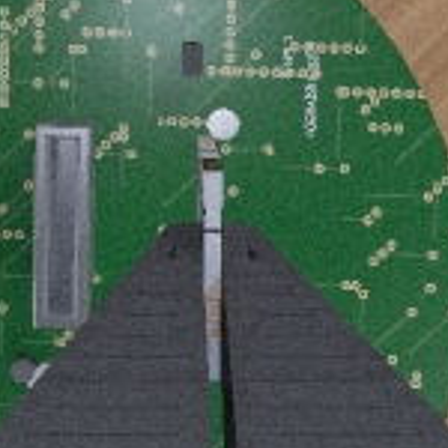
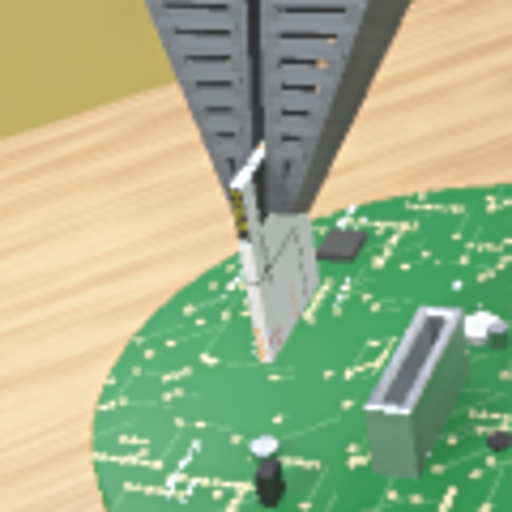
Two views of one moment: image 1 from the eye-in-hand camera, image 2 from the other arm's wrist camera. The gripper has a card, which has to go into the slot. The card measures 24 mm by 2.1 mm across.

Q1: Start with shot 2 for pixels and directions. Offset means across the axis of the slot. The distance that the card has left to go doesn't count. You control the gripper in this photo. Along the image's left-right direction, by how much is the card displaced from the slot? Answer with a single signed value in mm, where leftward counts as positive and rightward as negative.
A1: +19.5 mm
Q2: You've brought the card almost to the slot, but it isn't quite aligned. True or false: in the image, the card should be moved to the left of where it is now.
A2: False
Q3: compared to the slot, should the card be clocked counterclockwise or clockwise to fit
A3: clockwise
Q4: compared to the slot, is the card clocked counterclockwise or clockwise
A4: counterclockwise
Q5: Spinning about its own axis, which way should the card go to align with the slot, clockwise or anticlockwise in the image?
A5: It should go clockwise.
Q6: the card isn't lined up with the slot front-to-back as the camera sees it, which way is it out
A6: back, away from the camera
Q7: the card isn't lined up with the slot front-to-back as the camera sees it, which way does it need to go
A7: forward, toward the camera
